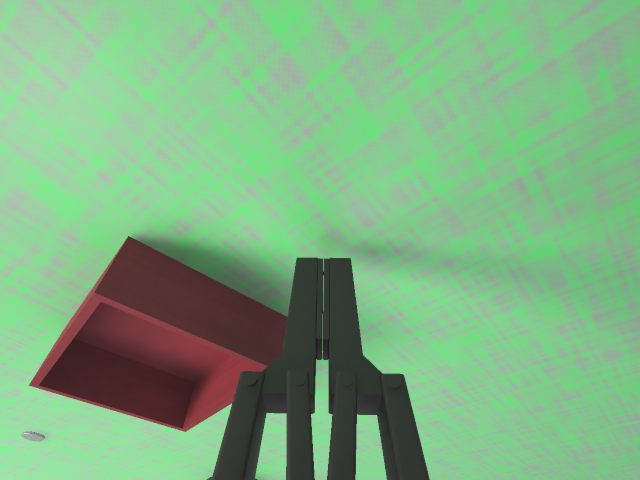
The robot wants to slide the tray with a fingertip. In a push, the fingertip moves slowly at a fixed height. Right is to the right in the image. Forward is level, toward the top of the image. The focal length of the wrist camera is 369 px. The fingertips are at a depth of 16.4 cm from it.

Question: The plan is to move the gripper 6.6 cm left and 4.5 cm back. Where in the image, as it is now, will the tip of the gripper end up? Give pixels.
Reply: [197, 326]

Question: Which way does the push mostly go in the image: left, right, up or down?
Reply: left

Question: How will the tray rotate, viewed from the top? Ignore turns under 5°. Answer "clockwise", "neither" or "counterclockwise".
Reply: neither
